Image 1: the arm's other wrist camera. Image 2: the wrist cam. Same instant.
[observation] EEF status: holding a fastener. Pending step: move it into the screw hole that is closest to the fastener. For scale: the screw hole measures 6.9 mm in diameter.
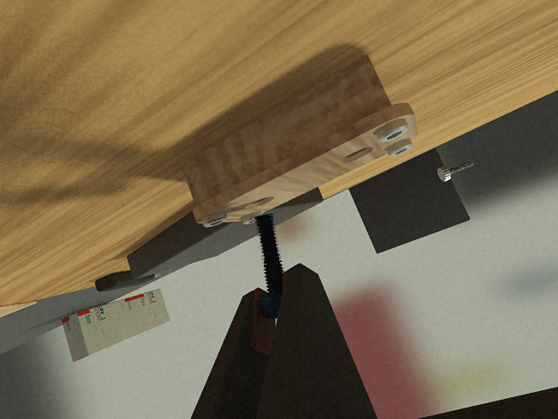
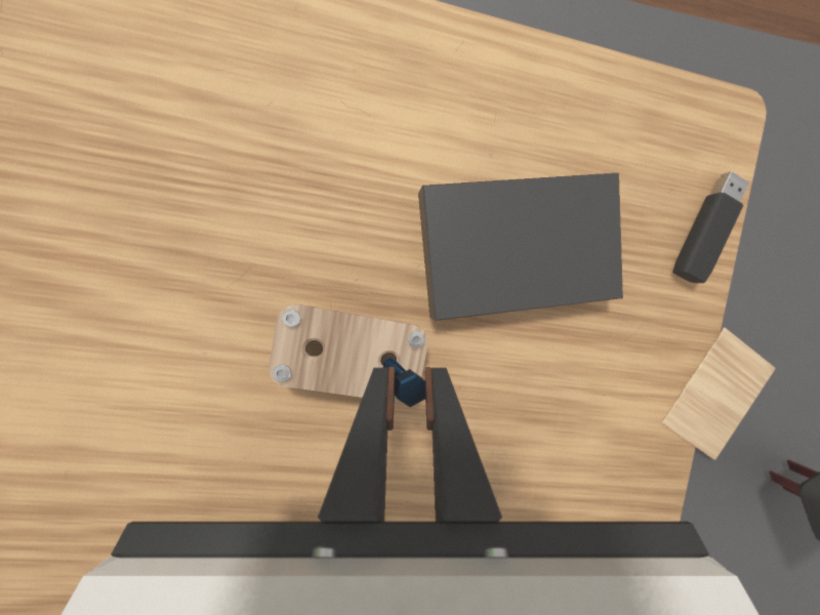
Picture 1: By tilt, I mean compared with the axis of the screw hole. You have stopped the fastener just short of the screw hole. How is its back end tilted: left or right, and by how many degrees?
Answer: Left, 10.9°
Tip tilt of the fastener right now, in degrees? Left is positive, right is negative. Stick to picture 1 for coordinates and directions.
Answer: -10.9°
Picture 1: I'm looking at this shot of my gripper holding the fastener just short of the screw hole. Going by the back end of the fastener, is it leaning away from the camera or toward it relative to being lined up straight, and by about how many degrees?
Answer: Away from the camera, 4.6°
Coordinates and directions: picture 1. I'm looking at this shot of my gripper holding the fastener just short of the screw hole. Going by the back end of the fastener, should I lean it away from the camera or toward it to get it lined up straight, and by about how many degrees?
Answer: Toward the camera, 4.6°
